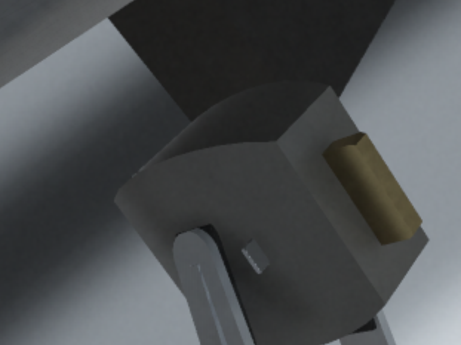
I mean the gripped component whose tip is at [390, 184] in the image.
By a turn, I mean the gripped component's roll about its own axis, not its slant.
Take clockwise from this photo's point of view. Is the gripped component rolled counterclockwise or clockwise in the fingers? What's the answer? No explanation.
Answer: Counterclockwise
